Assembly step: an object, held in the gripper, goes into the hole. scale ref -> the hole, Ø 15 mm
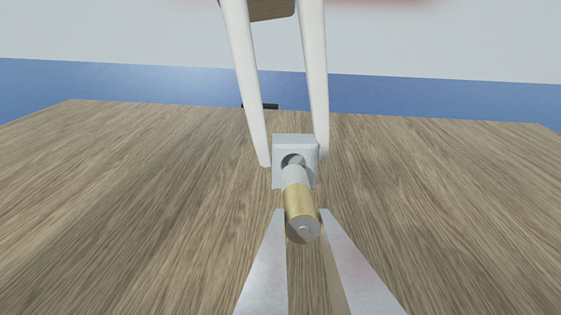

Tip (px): (293, 175)
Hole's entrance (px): (293, 165)
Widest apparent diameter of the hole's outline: 25 px
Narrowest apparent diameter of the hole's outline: 23 px
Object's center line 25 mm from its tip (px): (297, 198)
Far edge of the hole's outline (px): (295, 176)
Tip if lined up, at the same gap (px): (296, 179)
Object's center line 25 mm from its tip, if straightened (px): (297, 197)
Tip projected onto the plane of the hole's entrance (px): (290, 162)
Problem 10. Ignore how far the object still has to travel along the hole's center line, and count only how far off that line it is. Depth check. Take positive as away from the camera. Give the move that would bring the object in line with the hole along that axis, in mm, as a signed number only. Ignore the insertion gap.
+3
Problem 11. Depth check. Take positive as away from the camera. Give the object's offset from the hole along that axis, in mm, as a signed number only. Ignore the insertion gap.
-3
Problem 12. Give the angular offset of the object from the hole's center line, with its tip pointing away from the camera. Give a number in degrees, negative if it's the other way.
-1
